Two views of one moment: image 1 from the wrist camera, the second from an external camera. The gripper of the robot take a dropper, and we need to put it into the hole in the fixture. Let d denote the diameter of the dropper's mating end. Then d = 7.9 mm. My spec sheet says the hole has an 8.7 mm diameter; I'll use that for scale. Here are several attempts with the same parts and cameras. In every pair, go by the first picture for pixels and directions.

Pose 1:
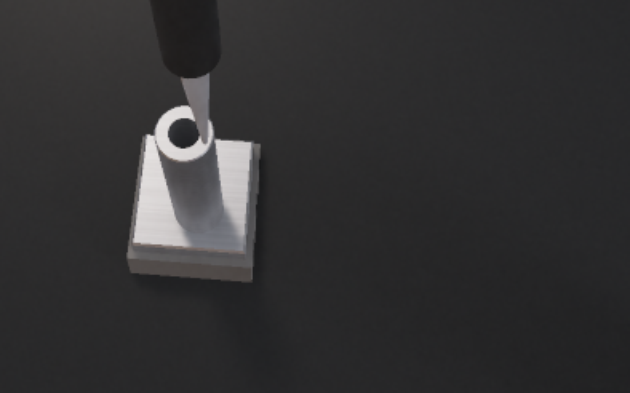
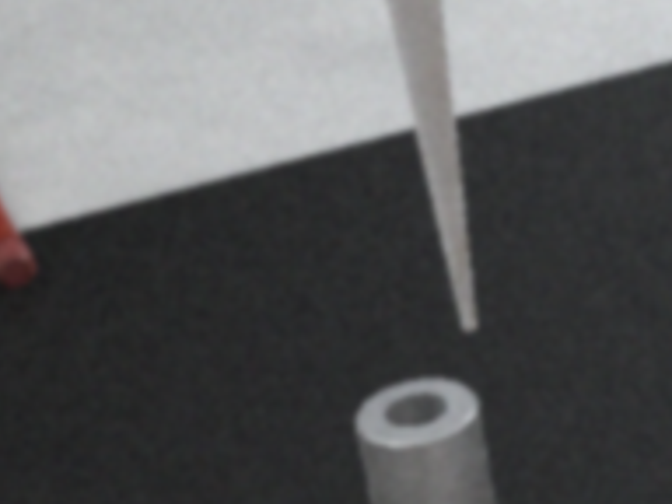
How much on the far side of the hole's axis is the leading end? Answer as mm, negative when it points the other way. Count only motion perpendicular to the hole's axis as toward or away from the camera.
-7.2
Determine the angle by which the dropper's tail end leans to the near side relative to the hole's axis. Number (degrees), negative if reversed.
0
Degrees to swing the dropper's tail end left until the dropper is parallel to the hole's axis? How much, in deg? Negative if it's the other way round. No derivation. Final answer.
0
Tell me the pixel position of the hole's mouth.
[183, 133]
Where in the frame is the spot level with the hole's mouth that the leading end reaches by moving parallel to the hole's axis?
[207, 154]
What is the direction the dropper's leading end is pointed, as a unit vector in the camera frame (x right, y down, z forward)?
[0.04, 0.51, 0.86]

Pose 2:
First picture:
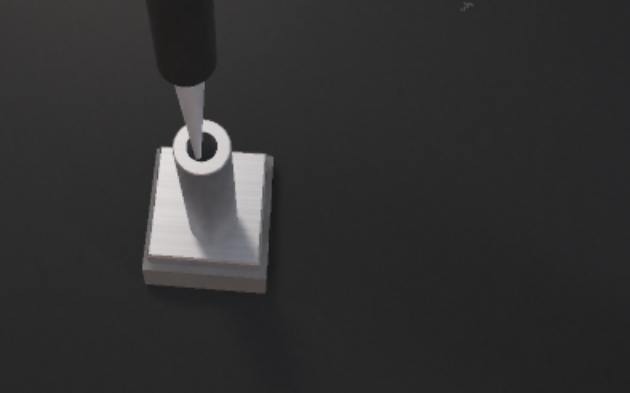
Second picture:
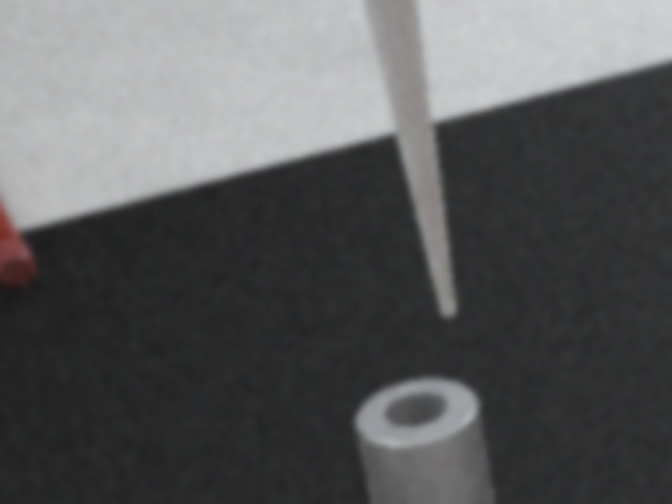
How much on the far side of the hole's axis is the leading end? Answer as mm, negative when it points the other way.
-8.4
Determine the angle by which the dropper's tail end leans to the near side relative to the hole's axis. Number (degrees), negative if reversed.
-1
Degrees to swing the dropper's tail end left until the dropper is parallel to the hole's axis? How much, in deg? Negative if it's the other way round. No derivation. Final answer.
1
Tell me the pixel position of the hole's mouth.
[201, 146]
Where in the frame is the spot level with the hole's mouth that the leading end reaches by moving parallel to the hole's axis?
[201, 176]
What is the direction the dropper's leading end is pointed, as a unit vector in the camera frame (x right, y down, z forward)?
[0.02, 0.54, 0.84]

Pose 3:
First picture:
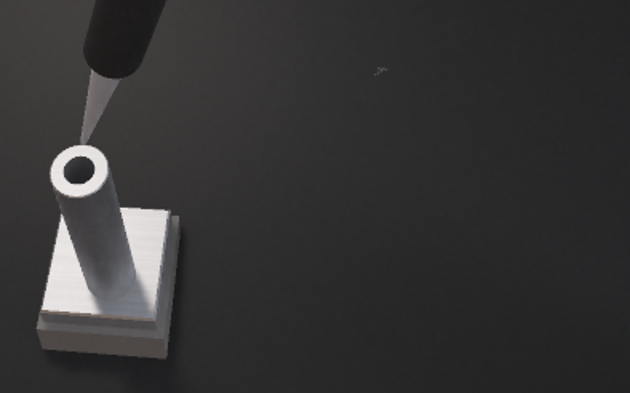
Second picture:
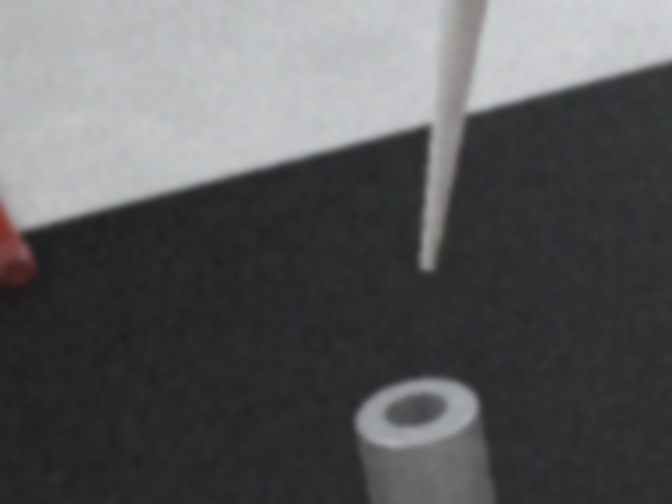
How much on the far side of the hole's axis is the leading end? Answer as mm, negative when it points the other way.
-4.0
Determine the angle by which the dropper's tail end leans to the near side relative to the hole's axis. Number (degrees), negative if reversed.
14
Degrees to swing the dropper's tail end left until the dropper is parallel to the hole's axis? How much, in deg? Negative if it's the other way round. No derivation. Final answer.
12
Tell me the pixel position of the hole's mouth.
[79, 170]
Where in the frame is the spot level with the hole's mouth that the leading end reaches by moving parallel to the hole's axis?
[93, 179]
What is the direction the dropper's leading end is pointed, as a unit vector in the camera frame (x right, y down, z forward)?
[-0.23, 0.51, 0.83]

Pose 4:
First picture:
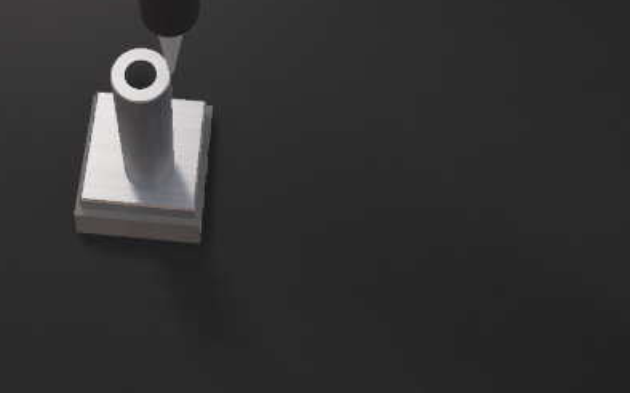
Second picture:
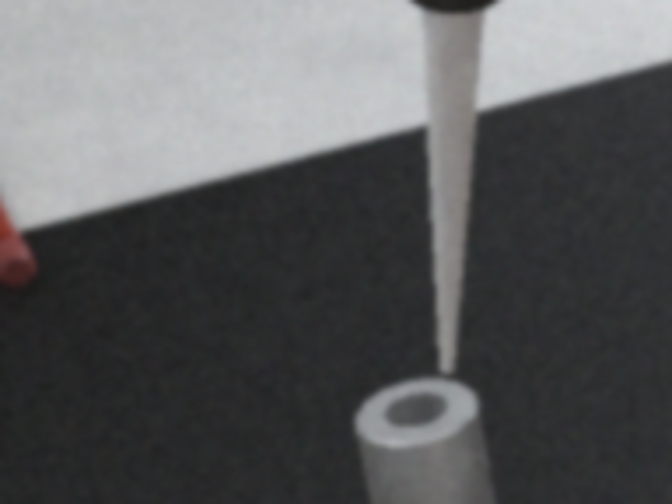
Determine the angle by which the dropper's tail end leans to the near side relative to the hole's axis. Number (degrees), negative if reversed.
11
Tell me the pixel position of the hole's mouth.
[140, 74]
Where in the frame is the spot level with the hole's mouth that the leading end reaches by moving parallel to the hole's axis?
[171, 72]
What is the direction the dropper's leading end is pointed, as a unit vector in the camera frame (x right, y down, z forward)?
[-0.04, 0.35, 0.93]

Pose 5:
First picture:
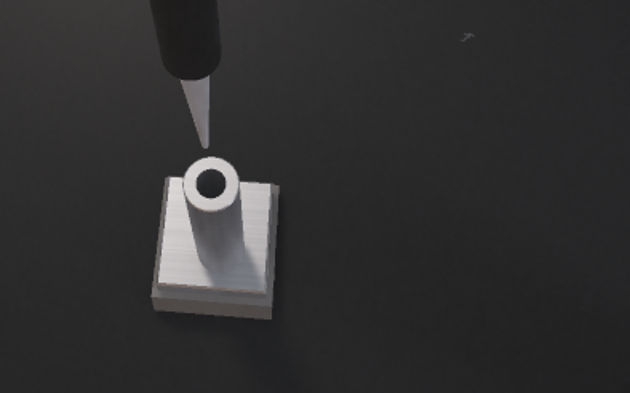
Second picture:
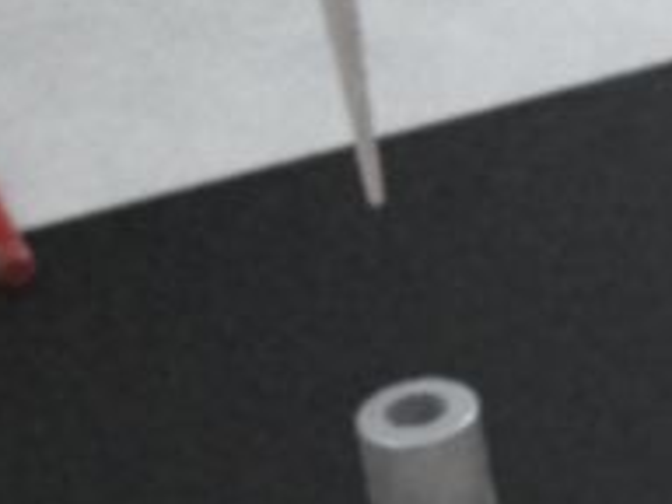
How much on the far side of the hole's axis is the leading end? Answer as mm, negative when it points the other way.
0.0
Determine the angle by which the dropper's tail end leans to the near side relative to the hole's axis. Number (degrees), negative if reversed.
0
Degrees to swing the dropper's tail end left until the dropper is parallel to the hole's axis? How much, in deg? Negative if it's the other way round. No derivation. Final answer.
0
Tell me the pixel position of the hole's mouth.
[211, 183]
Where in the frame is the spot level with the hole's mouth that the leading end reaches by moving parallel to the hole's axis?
[211, 183]
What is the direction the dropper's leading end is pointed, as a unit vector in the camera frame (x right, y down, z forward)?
[0.04, 0.52, 0.85]
